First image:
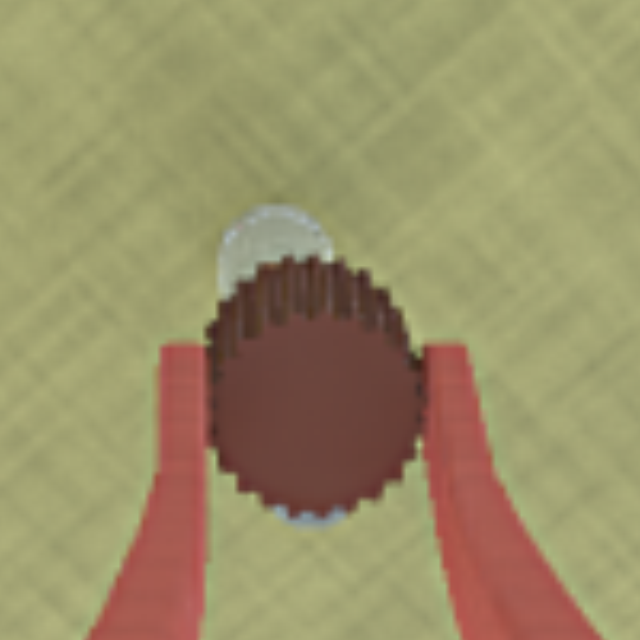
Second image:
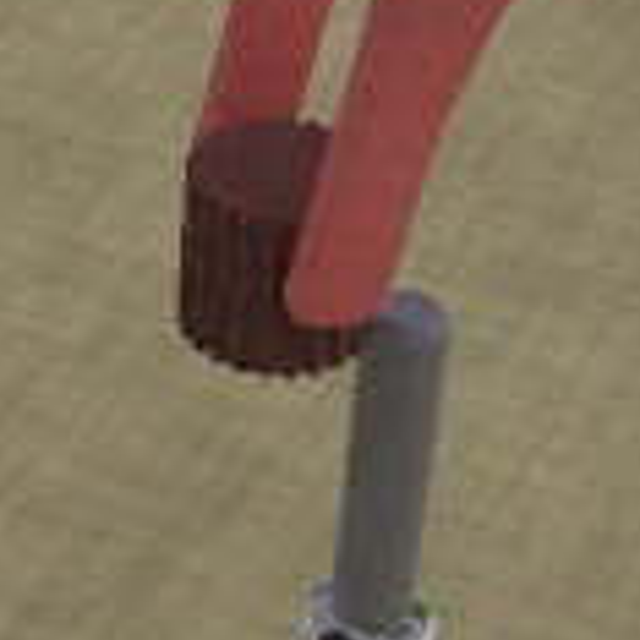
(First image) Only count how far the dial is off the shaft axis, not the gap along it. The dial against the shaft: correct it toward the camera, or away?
away
